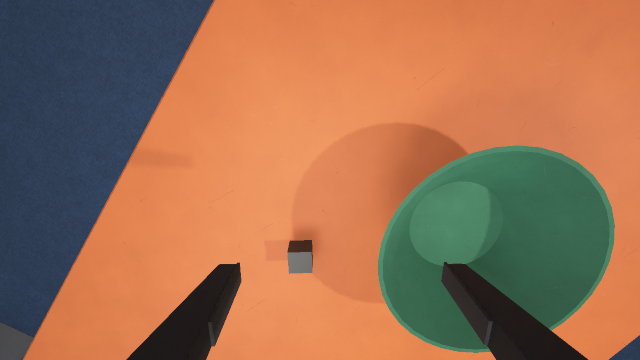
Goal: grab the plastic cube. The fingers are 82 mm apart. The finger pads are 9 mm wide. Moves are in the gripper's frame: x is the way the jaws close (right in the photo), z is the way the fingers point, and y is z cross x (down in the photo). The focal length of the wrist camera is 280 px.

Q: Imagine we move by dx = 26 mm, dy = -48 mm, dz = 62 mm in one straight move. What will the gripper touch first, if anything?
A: Nothing
